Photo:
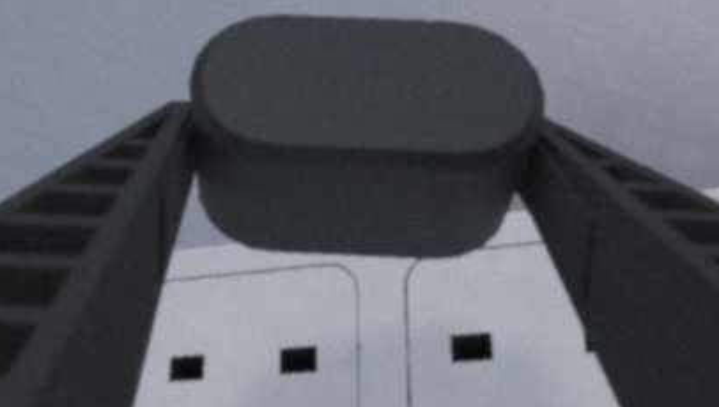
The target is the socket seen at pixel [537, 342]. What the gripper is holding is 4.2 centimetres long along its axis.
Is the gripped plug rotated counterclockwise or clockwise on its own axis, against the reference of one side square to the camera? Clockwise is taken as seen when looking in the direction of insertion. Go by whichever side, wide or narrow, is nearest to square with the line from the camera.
Counterclockwise

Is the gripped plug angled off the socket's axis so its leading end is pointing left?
Yes

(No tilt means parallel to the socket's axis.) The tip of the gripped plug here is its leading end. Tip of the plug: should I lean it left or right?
Right.

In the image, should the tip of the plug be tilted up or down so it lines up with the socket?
up

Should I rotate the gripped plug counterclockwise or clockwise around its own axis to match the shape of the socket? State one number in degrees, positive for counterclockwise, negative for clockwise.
0

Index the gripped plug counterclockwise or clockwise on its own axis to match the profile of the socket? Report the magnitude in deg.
0 degrees

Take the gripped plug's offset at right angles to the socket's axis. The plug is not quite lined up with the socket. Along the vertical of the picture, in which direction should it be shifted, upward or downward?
Downward

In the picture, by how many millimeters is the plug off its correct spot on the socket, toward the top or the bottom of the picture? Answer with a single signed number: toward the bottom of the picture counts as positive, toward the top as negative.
-7.2 mm
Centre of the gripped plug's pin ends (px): (343, 243)
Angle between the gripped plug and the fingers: 50 degrees
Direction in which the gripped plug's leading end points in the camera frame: [0.00, 0.59, 0.81]
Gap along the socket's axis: 34.3 mm
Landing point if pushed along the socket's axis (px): (401, 318)
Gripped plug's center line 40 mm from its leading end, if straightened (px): (244, 117)
